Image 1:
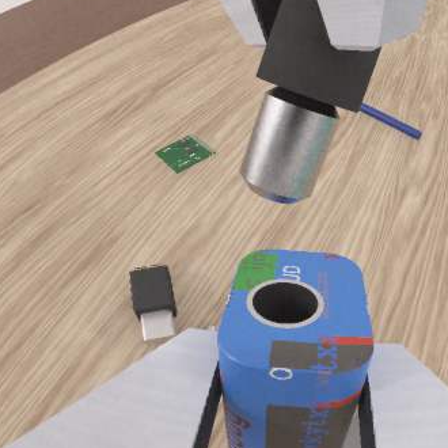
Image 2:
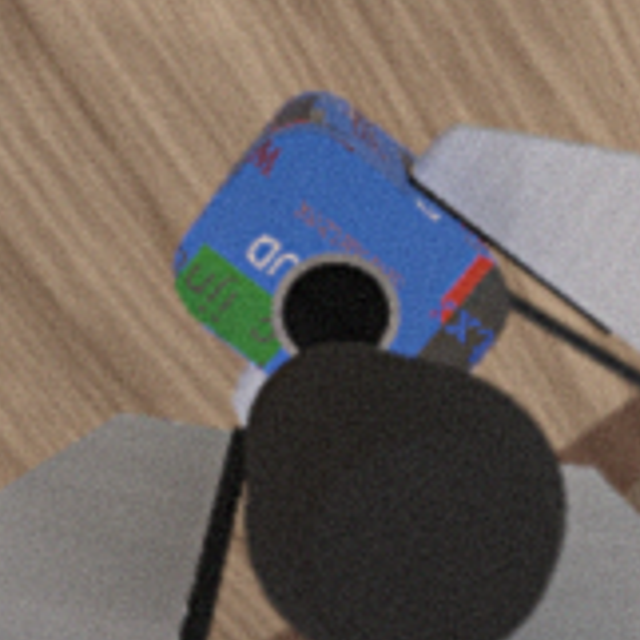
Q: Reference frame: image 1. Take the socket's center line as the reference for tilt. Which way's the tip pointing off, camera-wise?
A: Toward the camera.
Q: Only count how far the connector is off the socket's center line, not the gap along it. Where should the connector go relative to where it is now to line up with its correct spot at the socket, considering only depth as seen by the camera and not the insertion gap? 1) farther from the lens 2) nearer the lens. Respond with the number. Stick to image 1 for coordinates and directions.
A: 1
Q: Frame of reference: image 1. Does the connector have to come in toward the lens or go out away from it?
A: out
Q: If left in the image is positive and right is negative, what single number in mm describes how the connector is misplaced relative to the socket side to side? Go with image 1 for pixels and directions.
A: +3 mm
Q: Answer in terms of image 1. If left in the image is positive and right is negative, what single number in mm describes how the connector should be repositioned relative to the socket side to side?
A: -3 mm
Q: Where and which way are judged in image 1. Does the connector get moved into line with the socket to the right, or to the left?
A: right
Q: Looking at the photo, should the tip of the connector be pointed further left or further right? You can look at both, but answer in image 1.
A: It should be pointed further right.
